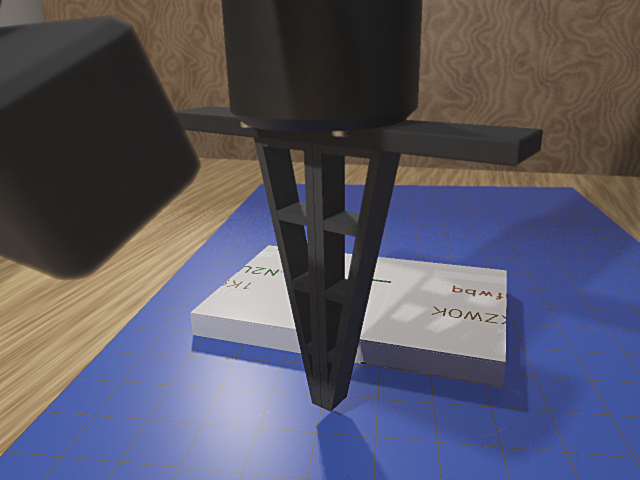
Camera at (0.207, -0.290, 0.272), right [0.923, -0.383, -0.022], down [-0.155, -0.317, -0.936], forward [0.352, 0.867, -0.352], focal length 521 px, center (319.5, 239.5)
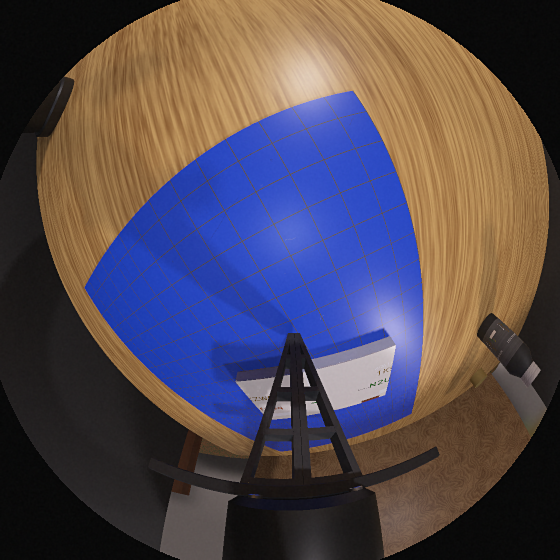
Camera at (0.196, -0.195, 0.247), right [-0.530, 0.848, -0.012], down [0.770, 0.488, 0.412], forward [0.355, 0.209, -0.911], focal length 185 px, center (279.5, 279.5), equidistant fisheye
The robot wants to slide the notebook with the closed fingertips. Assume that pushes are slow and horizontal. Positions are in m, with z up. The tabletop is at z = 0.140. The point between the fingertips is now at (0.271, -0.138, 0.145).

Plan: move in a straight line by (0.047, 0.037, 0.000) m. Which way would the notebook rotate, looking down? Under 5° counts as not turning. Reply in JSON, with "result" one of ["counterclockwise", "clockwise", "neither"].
{"result": "counterclockwise"}

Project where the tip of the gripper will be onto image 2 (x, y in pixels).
(296, 382)
